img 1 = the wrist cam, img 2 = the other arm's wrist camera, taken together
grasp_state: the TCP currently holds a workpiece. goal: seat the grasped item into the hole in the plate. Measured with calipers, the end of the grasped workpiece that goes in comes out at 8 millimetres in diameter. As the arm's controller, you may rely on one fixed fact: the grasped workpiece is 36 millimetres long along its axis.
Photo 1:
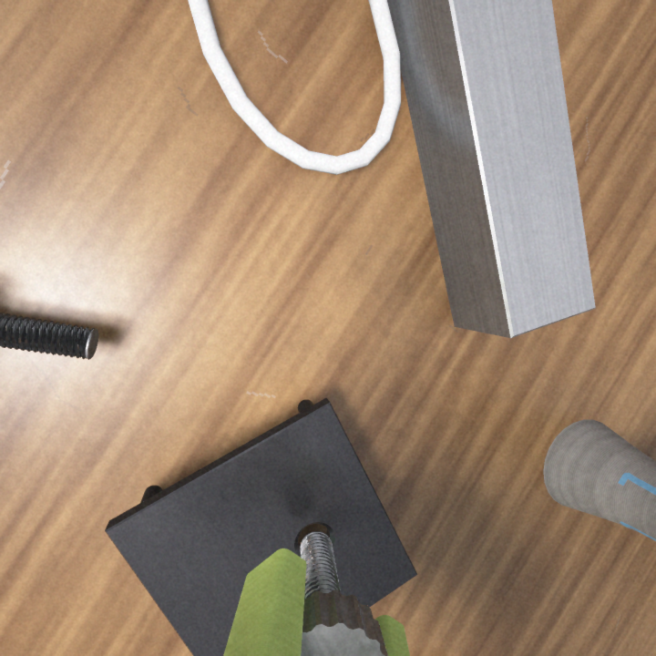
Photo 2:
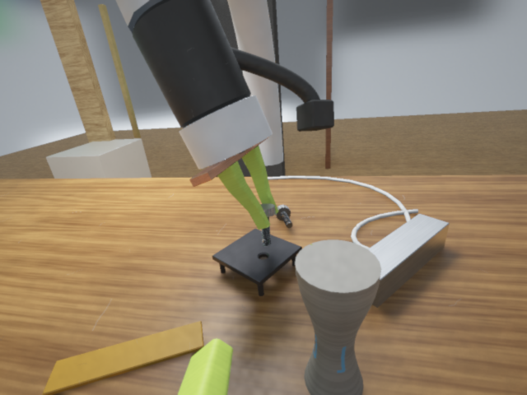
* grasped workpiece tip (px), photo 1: (316, 546)
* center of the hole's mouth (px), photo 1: (315, 541)
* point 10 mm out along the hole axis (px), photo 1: (324, 567)
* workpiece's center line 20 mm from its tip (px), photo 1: (322, 607)
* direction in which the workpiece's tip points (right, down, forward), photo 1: [-0.09, -0.04, 1.00]
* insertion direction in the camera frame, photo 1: [-0.25, -0.11, 0.96]
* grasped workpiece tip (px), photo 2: (266, 244)
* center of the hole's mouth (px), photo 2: (263, 255)
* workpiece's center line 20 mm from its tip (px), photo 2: (265, 223)
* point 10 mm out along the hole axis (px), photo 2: (262, 246)
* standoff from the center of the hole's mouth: 9.1 mm
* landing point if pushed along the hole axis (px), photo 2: (267, 253)
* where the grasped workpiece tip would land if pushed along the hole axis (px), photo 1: (308, 524)
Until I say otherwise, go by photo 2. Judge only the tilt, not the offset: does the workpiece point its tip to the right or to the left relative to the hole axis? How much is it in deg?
left, 1 degree
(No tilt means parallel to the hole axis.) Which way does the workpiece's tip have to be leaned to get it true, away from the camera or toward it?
Away
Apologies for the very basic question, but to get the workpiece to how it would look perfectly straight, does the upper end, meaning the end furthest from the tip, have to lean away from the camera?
No
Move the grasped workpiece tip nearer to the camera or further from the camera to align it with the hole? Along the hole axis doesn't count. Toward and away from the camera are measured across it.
nearer
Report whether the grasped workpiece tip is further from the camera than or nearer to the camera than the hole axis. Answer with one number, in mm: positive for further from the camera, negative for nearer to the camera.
3.3
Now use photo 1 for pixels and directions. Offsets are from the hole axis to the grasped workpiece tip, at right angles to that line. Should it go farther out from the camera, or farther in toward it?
Farther out from the camera, 5.4 mm.
